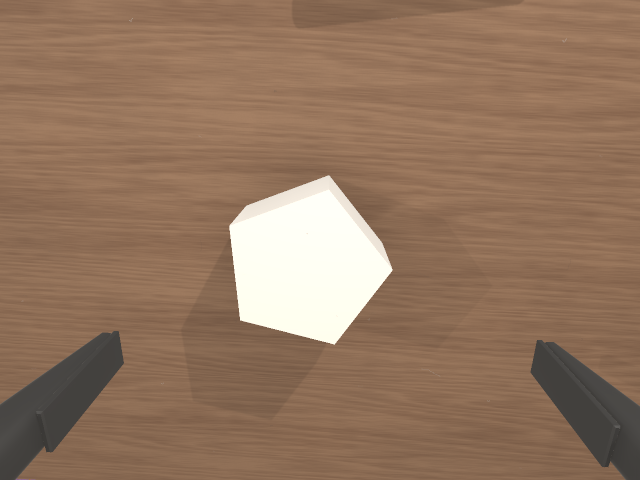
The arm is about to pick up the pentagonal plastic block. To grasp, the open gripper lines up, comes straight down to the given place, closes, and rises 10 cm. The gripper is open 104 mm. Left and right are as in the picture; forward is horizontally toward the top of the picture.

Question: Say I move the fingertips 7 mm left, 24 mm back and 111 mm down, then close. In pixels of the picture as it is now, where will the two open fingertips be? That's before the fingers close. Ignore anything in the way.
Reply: [216, 269] and [411, 272]

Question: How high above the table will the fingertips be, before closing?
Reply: 22 mm

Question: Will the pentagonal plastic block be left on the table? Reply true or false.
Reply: false
